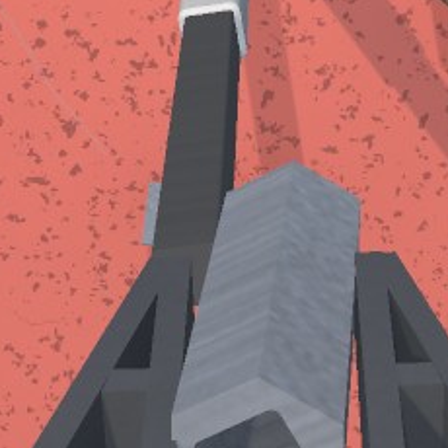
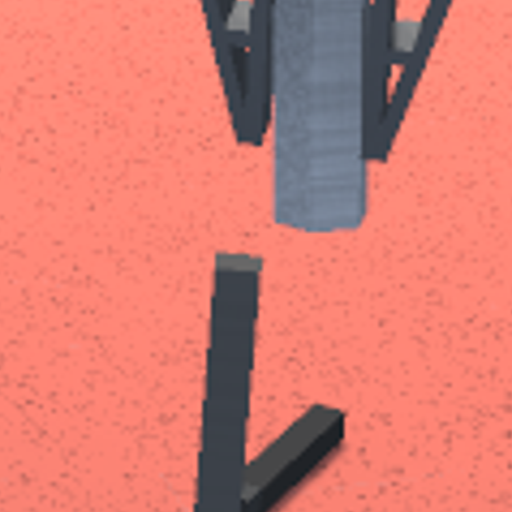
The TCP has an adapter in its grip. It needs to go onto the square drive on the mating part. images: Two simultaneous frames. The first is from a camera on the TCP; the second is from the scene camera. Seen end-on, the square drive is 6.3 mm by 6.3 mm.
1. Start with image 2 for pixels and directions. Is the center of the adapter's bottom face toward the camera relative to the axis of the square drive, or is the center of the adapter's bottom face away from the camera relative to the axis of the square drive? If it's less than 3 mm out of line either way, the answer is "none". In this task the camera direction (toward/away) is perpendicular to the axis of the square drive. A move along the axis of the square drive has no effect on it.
Away

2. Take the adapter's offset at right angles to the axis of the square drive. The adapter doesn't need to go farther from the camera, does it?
No, it doesn't.

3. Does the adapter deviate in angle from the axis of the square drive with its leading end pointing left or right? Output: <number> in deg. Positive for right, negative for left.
4

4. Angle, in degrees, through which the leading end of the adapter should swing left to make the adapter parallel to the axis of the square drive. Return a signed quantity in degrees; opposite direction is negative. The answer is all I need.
4

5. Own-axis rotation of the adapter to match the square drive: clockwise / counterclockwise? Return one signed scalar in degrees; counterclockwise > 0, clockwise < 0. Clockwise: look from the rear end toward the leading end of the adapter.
-20

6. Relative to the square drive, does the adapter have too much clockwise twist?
No.

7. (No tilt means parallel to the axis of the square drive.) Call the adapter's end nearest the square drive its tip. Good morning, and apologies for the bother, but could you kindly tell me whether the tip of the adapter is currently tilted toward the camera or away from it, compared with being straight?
Toward
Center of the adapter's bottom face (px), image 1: x=293, y=229
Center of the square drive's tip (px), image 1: x=190, y=276
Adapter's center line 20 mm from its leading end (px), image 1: x=275, y=345
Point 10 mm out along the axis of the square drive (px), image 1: x=184, y=332
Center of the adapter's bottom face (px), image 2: x=320, y=218
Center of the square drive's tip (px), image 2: x=238, y=262
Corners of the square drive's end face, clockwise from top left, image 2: x=215, y=251, x=262, y=256, x=261, y=272, x=214, y=267
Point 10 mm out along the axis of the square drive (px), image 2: x=244, y=193
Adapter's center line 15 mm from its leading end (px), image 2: x=320, y=114
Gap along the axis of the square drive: 5 mm
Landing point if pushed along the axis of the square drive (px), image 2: x=316, y=254
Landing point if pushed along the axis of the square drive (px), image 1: x=292, y=202
